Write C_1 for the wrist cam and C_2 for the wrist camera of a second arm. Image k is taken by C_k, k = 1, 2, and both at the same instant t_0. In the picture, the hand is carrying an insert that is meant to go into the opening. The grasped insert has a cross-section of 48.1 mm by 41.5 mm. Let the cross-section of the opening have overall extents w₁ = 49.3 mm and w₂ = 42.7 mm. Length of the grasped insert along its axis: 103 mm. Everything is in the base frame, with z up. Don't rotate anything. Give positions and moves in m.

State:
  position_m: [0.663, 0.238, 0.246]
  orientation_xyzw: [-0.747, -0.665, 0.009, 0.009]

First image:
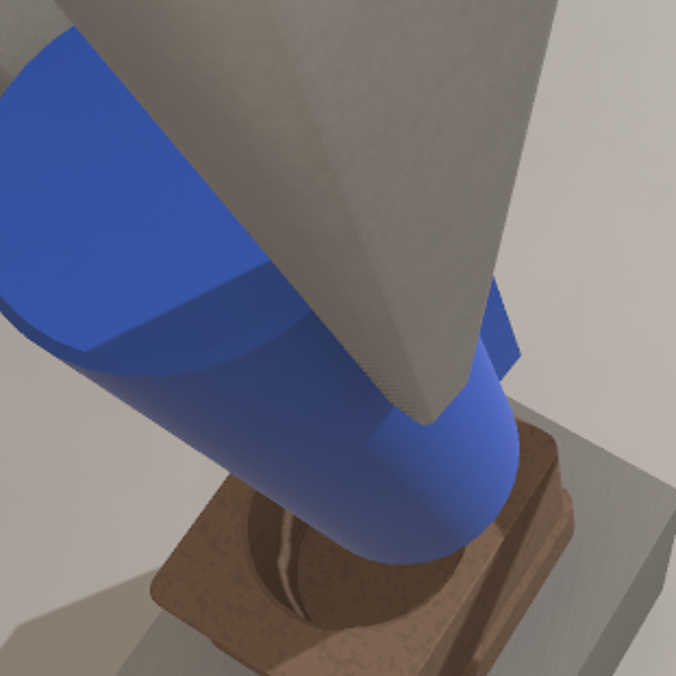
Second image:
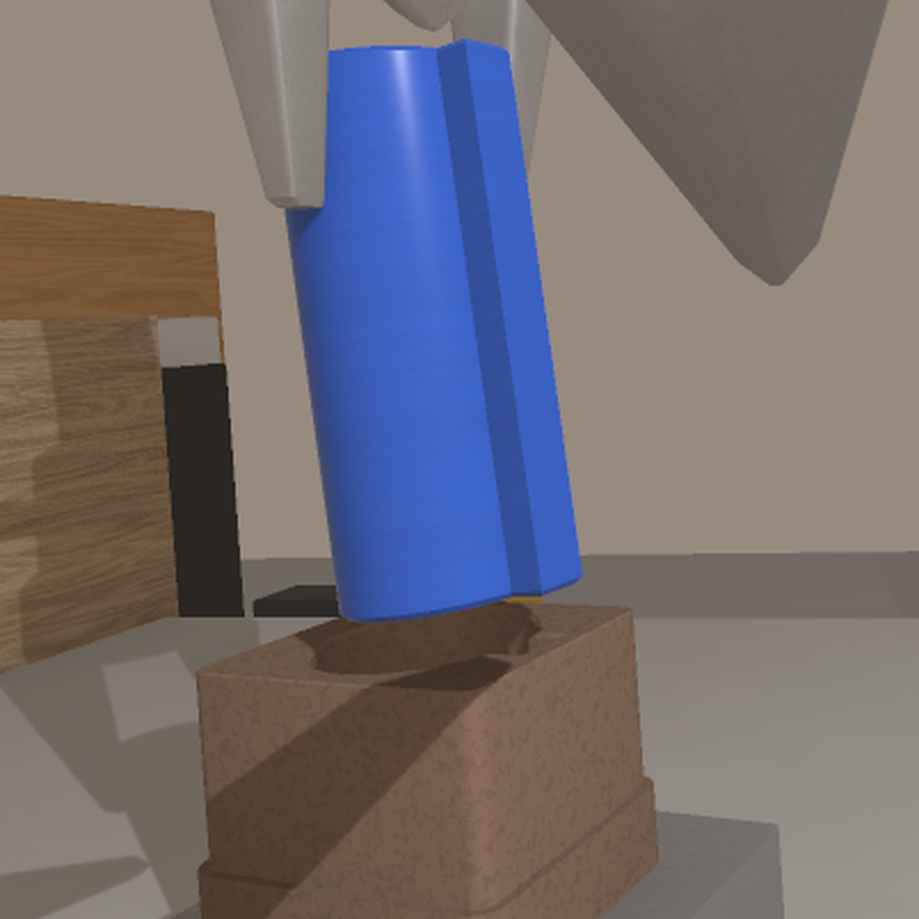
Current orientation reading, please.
[-0.747, -0.665, 0.009, 0.009]

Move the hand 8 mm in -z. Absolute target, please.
[0.663, 0.238, 0.238]
